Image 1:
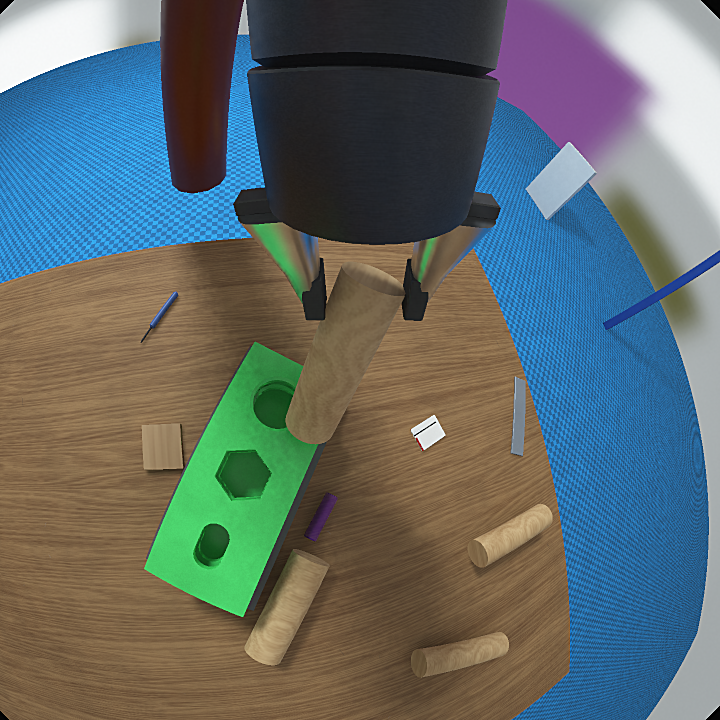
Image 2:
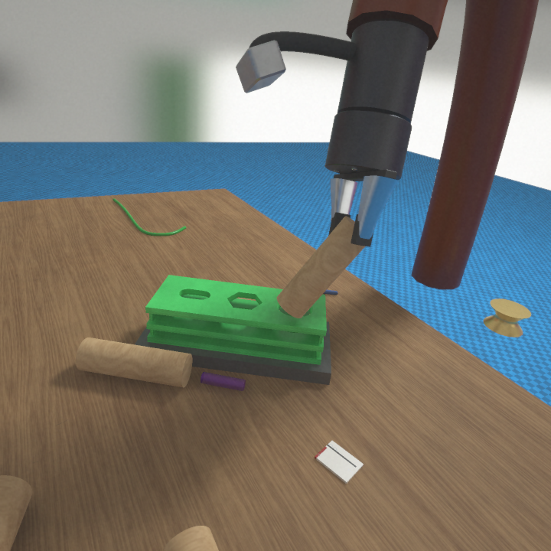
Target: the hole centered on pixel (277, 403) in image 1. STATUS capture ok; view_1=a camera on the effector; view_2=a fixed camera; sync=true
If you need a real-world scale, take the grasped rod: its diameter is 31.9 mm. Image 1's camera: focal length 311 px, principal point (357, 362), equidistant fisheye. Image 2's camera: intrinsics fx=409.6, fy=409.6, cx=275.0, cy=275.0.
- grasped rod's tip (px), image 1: (310, 423)
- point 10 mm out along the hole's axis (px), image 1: (278, 400)
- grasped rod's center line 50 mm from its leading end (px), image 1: (335, 364)
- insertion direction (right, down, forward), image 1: [-0.30, 0.34, 0.89]
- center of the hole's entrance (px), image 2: (295, 307)
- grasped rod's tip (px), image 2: (289, 306)
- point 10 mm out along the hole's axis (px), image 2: (296, 298)
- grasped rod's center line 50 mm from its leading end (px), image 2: (321, 269)
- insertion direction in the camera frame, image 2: [-0.09, 0.89, 0.45]
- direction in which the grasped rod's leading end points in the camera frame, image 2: [-0.60, 0.73, 0.34]
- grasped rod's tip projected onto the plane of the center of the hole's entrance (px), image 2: (288, 318)
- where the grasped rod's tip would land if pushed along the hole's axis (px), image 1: (306, 427)
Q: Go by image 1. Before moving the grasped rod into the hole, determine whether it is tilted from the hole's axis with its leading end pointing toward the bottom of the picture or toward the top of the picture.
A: down
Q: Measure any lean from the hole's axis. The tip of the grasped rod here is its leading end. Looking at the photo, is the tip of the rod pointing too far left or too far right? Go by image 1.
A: It's pointing too far left.
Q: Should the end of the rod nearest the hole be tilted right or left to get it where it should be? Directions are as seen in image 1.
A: right
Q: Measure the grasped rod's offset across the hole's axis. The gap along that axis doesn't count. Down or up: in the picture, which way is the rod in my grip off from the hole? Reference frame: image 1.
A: down
